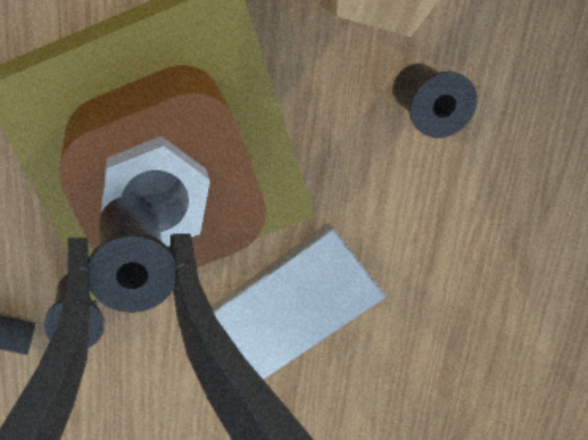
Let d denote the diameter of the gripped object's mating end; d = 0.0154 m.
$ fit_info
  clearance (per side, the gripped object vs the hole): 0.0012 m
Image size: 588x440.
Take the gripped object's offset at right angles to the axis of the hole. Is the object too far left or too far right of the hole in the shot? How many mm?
Left, 7.0 mm
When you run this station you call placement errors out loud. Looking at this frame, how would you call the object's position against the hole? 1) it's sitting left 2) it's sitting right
1
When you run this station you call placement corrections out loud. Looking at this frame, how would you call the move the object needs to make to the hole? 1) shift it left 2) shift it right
2
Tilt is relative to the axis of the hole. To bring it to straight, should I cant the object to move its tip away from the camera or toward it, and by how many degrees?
Tip away from the camera, 5°
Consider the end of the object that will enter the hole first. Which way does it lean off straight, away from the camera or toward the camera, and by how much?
Toward the camera, 5°
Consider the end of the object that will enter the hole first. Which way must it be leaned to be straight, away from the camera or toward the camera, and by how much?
Away from the camera, 5°
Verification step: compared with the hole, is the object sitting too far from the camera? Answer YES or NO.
YES
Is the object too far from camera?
Yes
